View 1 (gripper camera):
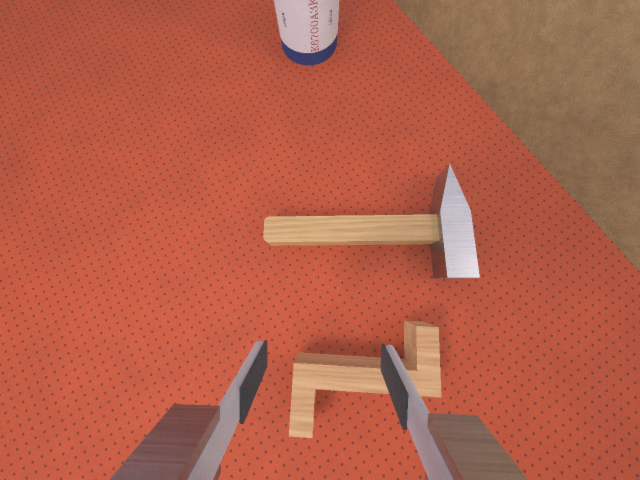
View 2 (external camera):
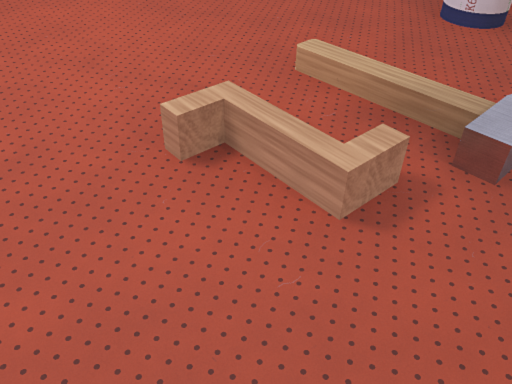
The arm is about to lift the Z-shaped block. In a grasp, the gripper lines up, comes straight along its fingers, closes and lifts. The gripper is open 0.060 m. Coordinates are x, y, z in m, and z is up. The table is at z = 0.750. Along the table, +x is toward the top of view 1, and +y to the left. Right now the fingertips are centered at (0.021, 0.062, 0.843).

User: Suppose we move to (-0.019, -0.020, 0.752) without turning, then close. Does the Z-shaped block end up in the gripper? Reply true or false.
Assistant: false
